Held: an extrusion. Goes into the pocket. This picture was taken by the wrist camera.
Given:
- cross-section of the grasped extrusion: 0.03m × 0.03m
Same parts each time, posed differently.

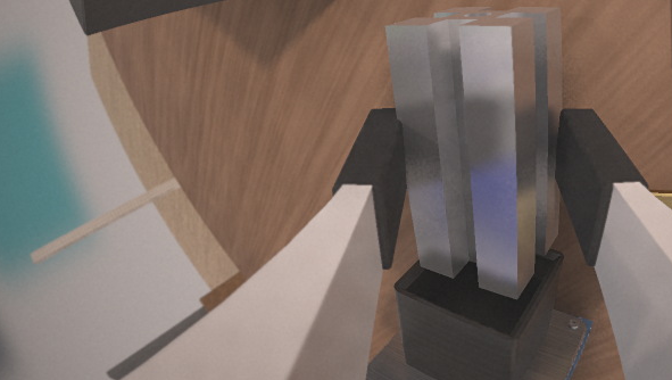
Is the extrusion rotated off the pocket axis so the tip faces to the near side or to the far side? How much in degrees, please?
2 degrees to the near side
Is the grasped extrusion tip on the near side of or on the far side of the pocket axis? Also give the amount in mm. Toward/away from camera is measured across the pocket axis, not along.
5.4 mm to the far side
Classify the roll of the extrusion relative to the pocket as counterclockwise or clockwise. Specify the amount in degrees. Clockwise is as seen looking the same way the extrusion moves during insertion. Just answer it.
1 degree clockwise
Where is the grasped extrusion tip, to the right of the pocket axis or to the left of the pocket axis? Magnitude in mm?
2.2 mm right
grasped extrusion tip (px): [491, 251]
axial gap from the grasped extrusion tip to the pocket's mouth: 3.6 mm

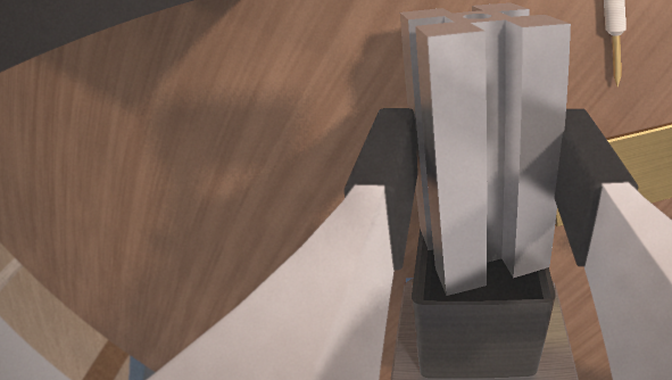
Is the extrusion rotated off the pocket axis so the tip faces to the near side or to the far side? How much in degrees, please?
1 degree to the far side
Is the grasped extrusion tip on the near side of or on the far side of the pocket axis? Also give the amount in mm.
3.0 mm to the far side
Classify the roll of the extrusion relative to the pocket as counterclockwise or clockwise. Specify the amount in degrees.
17 degrees counterclockwise
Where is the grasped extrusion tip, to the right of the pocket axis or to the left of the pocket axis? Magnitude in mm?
0.3 mm left
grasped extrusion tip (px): [481, 247]
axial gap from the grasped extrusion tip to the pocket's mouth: 0.9 mm
